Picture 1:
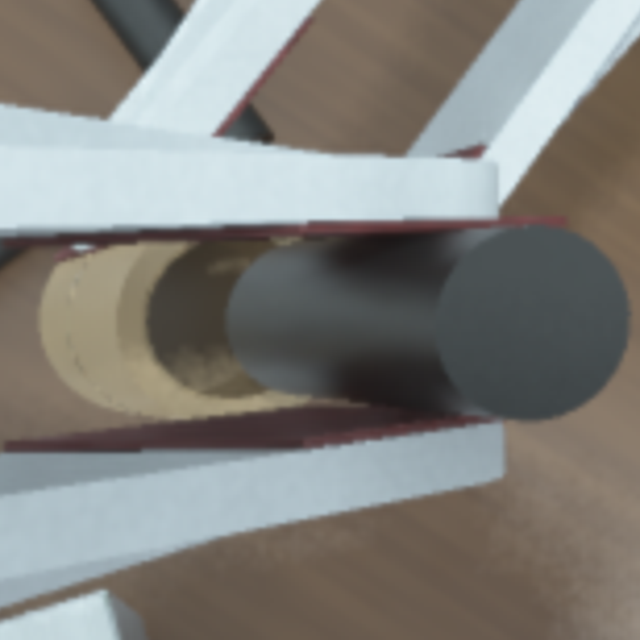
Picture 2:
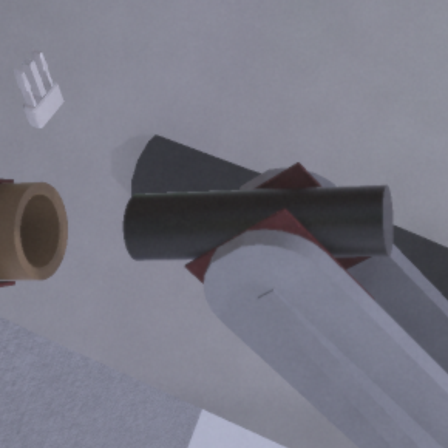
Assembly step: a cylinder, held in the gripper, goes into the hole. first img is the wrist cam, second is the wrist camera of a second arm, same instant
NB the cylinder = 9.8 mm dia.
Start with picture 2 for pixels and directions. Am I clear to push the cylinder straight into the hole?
Yes. It's lined up and straight, so guide it straight in.
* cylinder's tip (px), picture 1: (311, 317)
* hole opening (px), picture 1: (238, 316)
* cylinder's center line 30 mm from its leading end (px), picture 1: (485, 321)
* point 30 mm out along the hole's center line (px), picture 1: (384, 319)
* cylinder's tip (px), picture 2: (138, 227)
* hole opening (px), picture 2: (42, 230)
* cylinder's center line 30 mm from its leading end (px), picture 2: (338, 221)
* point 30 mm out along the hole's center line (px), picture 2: (233, 225)
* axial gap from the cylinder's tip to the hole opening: 15 mm
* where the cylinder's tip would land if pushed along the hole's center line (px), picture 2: (42, 229)
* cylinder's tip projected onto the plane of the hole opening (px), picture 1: (242, 316)
